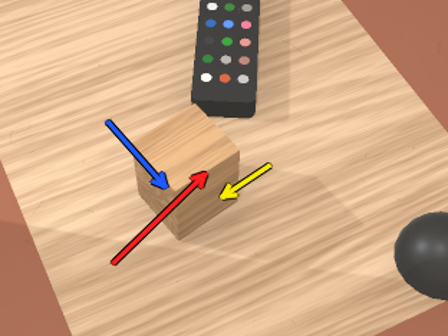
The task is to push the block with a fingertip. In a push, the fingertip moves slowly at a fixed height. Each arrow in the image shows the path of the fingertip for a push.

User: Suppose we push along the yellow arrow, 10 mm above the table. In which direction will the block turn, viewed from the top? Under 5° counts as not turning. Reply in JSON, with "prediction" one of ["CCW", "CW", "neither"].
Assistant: {"prediction": "CW"}
